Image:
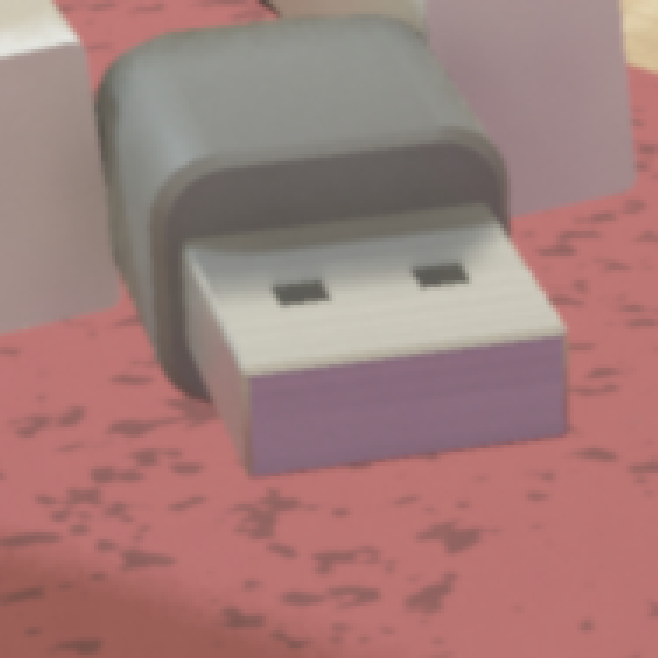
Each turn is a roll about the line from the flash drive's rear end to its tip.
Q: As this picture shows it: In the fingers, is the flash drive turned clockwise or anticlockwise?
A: Clockwise
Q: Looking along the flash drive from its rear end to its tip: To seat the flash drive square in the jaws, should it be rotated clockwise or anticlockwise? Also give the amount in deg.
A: 4° clockwise
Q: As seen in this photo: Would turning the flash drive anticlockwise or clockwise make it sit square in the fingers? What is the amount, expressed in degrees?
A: 4° anticlockwise
